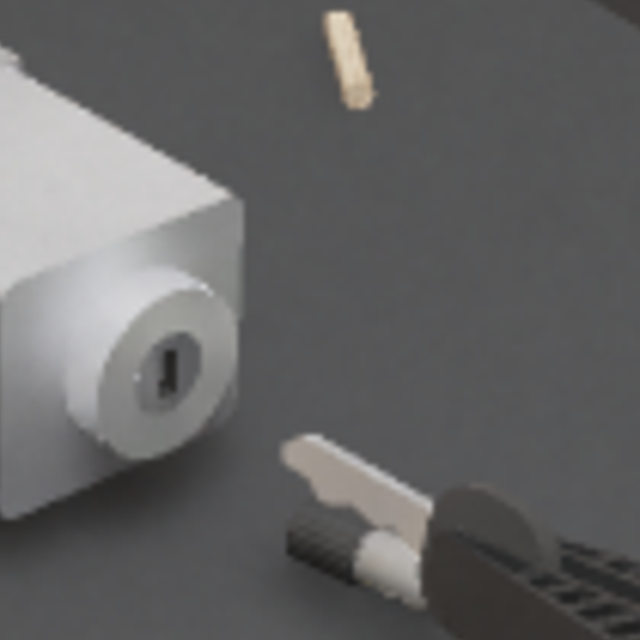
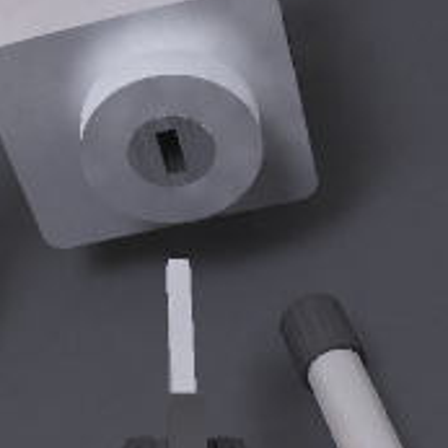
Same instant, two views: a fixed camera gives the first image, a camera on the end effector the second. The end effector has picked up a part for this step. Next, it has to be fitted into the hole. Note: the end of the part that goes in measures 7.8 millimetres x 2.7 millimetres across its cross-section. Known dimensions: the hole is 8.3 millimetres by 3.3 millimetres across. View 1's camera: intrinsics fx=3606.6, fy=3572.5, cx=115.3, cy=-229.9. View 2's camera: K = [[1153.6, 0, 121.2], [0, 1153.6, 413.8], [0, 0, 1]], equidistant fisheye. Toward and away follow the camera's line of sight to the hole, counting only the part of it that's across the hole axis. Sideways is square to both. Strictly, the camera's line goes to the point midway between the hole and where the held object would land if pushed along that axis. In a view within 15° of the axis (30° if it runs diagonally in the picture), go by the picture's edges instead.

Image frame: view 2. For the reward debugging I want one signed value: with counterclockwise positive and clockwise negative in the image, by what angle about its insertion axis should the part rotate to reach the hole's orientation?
15.7°

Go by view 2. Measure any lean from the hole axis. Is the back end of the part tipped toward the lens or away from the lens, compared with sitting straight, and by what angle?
Toward the lens, 2.2°

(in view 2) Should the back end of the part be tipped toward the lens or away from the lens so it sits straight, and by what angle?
Away from the lens, 2.2°

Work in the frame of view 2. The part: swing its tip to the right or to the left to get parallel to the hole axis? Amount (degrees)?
Left, 0.4 degrees

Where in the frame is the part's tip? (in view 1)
(289, 451)

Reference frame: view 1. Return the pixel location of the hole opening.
(168, 373)

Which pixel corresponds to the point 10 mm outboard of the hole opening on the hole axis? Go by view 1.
(211, 401)

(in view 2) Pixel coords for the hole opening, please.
(171, 152)

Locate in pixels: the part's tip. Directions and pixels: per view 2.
(177, 268)

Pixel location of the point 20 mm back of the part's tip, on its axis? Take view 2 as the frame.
(181, 369)

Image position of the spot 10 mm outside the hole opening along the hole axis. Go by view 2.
(173, 190)

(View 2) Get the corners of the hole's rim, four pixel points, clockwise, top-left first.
(154, 133), (175, 128), (188, 170), (168, 174)

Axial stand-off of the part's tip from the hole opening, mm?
27.4 mm

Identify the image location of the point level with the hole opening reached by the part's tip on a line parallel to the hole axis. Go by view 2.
(171, 152)

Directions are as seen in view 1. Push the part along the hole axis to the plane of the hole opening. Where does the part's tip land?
(167, 373)
